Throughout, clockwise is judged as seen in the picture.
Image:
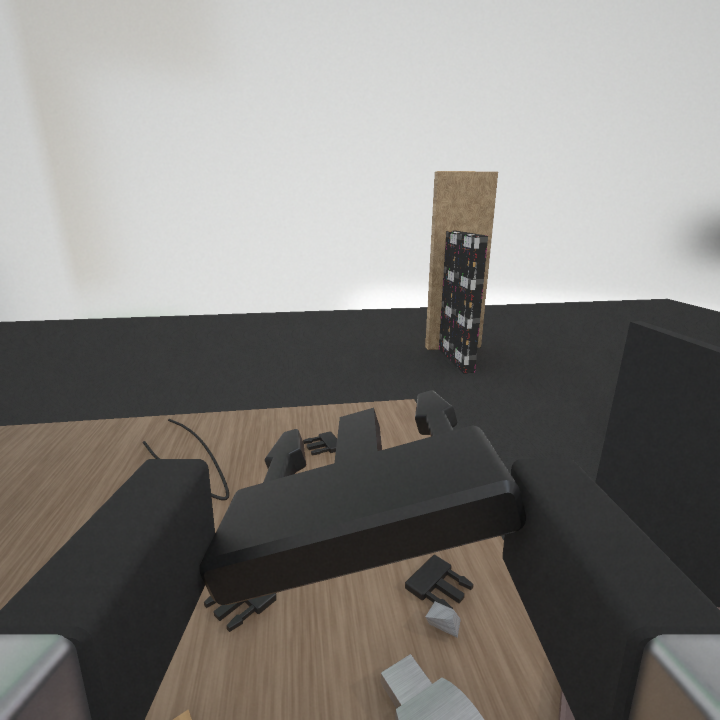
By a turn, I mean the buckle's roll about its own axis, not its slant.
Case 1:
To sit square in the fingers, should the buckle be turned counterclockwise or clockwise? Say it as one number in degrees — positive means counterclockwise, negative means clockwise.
-17
